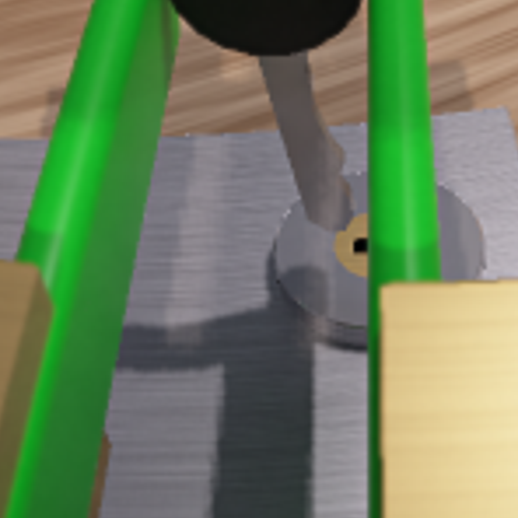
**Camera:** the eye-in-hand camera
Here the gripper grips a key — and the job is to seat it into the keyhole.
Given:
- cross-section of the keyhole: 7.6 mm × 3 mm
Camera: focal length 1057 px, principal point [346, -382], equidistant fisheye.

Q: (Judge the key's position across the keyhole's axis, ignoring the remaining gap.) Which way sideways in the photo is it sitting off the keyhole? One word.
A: left
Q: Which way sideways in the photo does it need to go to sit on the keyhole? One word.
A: right
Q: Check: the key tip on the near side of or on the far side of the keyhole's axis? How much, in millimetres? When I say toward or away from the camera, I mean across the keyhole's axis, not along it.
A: 4.2 mm to the near side
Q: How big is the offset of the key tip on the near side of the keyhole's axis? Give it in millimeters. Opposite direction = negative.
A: 4.2
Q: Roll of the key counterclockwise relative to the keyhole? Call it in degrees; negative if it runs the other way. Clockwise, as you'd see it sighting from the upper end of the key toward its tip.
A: -6
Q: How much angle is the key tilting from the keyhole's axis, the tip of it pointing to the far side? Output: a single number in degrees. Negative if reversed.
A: -7
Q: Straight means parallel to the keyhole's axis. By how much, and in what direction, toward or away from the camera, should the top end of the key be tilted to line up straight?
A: 7° toward the camera
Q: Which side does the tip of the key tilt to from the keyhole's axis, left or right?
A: right
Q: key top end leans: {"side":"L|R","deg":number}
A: {"side":"L","deg":8}
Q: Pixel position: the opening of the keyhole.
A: [378, 244]
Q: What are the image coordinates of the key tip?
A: [338, 225]
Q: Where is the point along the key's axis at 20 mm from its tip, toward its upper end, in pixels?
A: [308, 122]
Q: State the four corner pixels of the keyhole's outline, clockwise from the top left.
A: [352, 239], [402, 234], [405, 249], [354, 254]
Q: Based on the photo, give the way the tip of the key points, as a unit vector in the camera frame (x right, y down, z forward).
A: [0.19, 0.96, 0.21]
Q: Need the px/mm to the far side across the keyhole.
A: 5.0
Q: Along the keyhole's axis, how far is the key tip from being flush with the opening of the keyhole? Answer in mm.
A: 11.0 mm
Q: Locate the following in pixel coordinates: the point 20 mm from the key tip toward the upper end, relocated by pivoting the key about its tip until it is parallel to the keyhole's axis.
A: [330, 132]
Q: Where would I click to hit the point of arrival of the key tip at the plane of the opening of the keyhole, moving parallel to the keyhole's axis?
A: [342, 268]
